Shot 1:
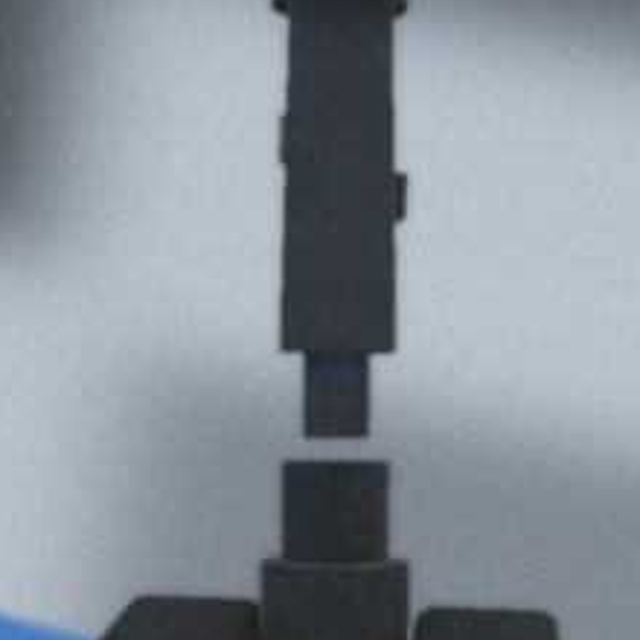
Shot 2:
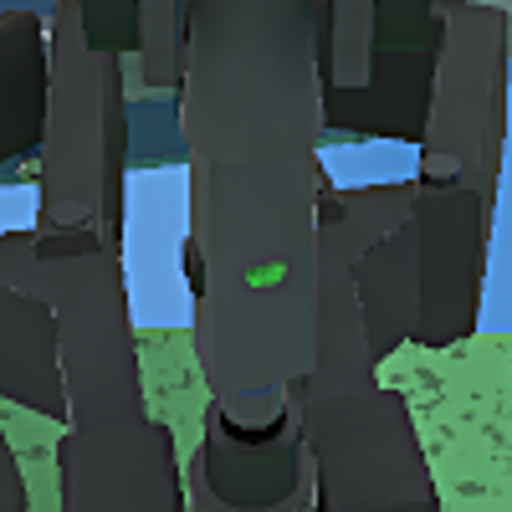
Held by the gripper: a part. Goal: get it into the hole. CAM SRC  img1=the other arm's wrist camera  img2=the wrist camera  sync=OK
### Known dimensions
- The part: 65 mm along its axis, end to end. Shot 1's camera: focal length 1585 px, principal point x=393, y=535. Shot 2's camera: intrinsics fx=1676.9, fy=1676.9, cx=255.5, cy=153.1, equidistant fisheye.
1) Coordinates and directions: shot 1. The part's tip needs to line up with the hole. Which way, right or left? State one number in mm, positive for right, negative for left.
0.0

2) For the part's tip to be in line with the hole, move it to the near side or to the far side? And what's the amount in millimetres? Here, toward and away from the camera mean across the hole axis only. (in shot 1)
0.0 mm

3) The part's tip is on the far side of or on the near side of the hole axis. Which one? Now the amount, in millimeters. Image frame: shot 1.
0.0 mm
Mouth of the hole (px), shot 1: x=335, y=460
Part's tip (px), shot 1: x=336, y=438
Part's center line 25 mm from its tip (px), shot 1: x=339, y=86
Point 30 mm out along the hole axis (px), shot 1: x=339, y=37
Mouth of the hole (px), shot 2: x=252, y=418
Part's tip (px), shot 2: x=252, y=406
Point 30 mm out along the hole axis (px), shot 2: x=251, y=140
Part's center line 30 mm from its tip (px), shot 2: x=251, y=123
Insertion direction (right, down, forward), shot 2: [0.00, 0.74, 0.67]
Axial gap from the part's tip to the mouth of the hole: 1.6 mm
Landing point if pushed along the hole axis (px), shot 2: x=252, y=418
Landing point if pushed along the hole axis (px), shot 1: x=335, y=460
